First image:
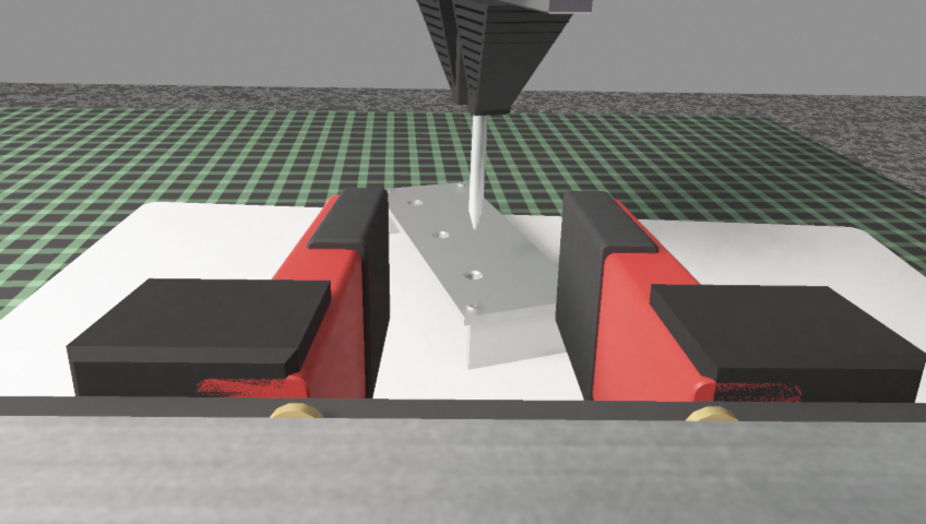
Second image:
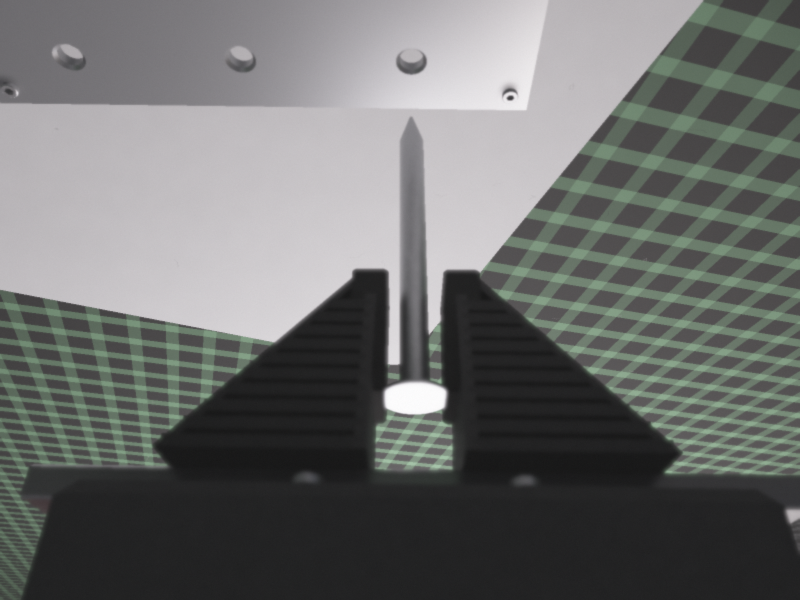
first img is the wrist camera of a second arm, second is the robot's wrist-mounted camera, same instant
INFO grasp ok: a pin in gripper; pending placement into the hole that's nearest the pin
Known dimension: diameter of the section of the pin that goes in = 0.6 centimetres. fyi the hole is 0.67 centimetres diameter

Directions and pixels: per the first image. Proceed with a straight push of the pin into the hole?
Yes. It's lined up and straight, so guide it straight in.

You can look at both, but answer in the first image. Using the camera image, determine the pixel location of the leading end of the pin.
(474, 229)

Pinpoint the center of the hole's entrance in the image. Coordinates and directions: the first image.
(472, 275)

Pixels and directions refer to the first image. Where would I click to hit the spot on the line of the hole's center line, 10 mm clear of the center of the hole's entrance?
(473, 254)

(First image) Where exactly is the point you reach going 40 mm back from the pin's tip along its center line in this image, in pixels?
(479, 139)

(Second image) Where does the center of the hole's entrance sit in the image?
(411, 61)

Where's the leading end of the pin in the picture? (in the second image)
(411, 117)

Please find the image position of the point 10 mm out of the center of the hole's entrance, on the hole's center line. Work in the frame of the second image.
(411, 85)

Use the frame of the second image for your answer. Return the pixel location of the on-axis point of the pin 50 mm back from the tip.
(413, 276)

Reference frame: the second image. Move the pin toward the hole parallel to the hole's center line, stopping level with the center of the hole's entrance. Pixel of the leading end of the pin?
(411, 61)

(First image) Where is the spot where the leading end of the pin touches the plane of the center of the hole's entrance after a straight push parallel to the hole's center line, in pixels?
(472, 275)
